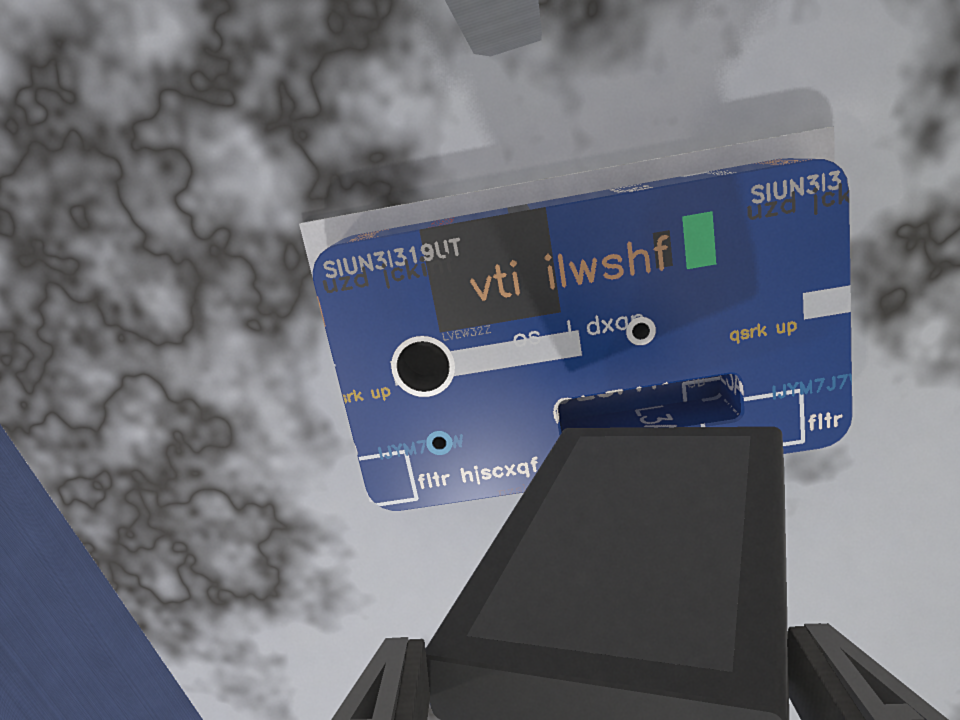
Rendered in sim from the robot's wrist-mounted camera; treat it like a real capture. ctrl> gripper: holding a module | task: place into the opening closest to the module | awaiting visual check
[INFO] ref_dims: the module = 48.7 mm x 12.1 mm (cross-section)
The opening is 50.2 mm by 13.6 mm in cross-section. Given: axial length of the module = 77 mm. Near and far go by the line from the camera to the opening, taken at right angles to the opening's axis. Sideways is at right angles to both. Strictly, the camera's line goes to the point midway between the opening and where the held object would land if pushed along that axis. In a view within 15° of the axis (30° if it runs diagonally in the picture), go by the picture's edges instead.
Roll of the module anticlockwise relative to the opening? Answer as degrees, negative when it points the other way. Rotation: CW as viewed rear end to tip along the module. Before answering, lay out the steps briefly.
Across its tip, its midline runs from (566, 449) to (781, 451)
Matched to the opening, that would run from (566, 449) to (781, 452)
So it's rolled about 1° anticlockwise
=> +1

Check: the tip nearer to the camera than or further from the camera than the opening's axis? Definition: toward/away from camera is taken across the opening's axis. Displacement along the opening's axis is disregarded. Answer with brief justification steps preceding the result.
Tip at (667, 450), opening at (649, 410)
Gap along the axis ≈ 33.9 mm
Pushed straight in, it lands at (637, 398)
Its miss has a component of 16.1 px nearer to the camera
Scale that way ≈ 3.34 px/mm
Offset = 16.1 / 3.34 = 4.8 mm
=> Nearer

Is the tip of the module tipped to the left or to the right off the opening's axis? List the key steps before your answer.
Tip at (667, 450)
50 mm back along its center line: (624, 588)
If it were straight, that would be at (743, 583)
The difference has a component of 105.8 px to the left
At about 6.2 px/mm, that's 105.8 / 6.2 = 17.1 mm
Its rear end leans asin(17.1 / 50) = 20° that way, so its tip points to the right
=> Right

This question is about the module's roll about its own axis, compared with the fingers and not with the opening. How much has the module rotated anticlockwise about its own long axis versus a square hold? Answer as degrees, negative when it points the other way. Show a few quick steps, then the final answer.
Across its tip, its midline runs from (566, 449) to (781, 451)
Square in the fingers, that would run from (565, 437) to (780, 464)
So it's rolled about 8° anticlockwise
=> +8
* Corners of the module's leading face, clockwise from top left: (563, 428), (779, 427), (782, 474), (570, 470)
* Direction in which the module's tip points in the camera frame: [0.38, -0.35, 0.86]
